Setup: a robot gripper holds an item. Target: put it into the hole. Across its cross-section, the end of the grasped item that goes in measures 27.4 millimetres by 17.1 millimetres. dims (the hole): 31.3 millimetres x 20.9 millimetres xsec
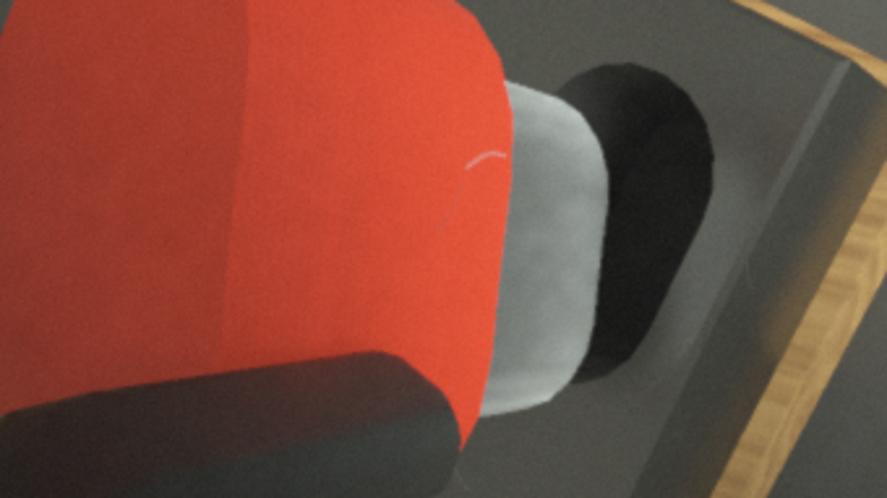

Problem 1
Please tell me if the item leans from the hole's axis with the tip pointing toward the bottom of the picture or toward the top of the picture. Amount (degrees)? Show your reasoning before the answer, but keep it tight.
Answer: Tip at (521, 251)
30 mm back along its center line: (263, 232)
If it were straight, that would be at (265, 237)
The difference has a component of 4.6 px toward the top of the picture
At about 16.17 px/mm, that's 4.6 / 16.17 = 0.3 mm
Its tail end leans asin(0.3 / 30) = 1° that way, so its tip points toward the bottom of the picture
Answer: 1 deg down
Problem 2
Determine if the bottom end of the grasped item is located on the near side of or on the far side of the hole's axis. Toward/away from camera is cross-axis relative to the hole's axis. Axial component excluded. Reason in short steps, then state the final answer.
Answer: Tip at (521, 251), hole at (587, 223)
Gap along the axis ≈ 7.6 mm
Pushed straight in, it lands at (566, 253)
Its miss has a component of 18.3 px to the far side
Scale that way ≈ 9.0 px/mm
Offset = 18.3 / 9.0 = 2.0 mm
Answer: far side
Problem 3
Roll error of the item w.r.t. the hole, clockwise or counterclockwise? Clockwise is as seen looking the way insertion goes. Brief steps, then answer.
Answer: Across its tip, its midline runs from (508, 396) to (541, 104)
Matched to the hole, that would run from (467, 376) to (585, 118)
So it's rolled about 22° counterclockwise
Answer: counterclockwise
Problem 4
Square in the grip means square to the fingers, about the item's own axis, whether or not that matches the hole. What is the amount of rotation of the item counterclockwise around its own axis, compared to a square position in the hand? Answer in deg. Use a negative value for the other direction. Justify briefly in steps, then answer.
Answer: Across its tip, its midline runs from (508, 396) to (541, 104)
Square in the fingers, that would run from (467, 376) to (585, 118)
So it's rolled about 22° counterclockwise
Answer: 22
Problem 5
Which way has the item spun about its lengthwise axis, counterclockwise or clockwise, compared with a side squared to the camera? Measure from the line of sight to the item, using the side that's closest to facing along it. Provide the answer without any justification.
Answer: clockwise
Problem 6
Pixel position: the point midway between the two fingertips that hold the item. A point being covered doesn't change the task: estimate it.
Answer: (211, 224)
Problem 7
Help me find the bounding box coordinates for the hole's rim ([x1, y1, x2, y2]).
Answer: [477, 63, 713, 383]
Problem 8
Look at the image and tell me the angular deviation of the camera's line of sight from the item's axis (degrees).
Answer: 35
